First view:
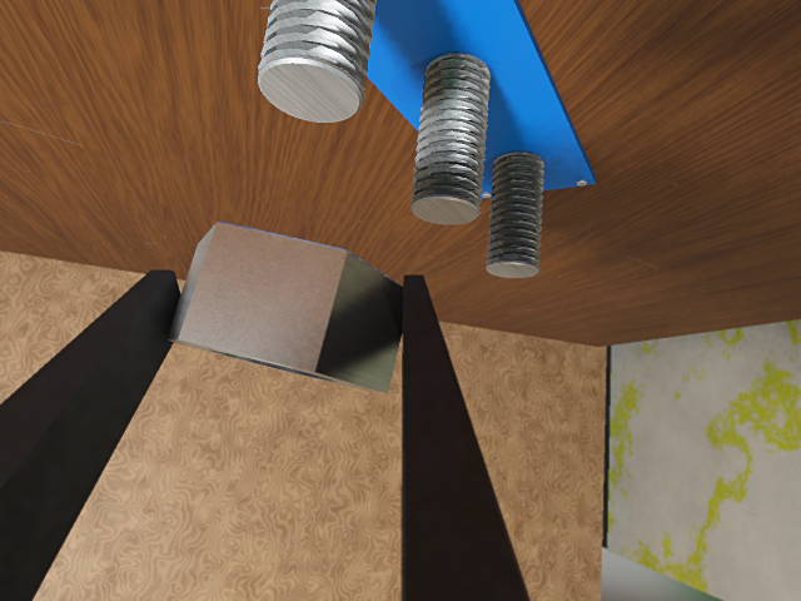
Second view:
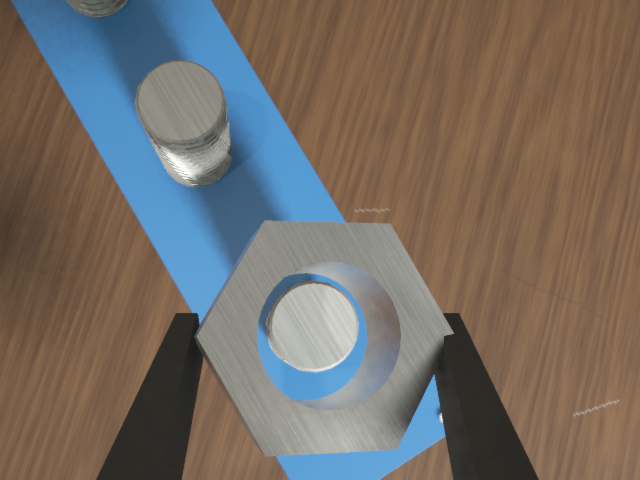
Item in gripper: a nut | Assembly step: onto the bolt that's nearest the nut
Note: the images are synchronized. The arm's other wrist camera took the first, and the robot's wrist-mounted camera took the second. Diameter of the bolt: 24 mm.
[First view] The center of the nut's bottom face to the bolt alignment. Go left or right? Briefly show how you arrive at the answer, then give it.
Leading end at [304, 267], bolt at [310, 95]
Gap along the axis ≈ 39.9 mm
Pushed straight on, it lands at [330, 90]
Its miss has a component of 19.5 px right
Scale that way ≈ 4.68 px/mm
Offset = 19.5 / 4.68 = 4.2 mm
Answer: Left

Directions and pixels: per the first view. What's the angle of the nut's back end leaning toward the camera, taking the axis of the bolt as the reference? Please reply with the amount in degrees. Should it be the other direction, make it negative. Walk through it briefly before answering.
If it were straight, the nut would be seen about 76° from end-on
It's seen about 77° from end-on
Its back end leans 77 - 76 = 1° away from the camera, so its leading end points toward the camera
Answer: -1

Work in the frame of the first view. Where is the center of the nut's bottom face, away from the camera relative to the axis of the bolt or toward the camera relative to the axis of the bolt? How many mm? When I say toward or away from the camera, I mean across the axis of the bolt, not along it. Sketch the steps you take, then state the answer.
Leading end at [304, 267], bolt at [310, 95]
Gap along the axis ≈ 39.9 mm
Pushed straight on, it lands at [330, 90]
Its miss has a component of 10.0 px toward the camera
Scale that way ≈ 2.61 px/mm
Offset = 10.0 / 2.61 = 3.8 mm
Answer: Toward, 3.8 mm
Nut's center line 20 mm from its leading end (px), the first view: [275, 364]
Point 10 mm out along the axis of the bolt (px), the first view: [303, 136]
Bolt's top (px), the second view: [314, 325]
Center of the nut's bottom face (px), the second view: [306, 335]
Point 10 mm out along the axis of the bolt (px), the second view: [317, 325]
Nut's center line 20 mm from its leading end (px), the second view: [330, 334]
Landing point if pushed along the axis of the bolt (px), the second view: [295, 336]
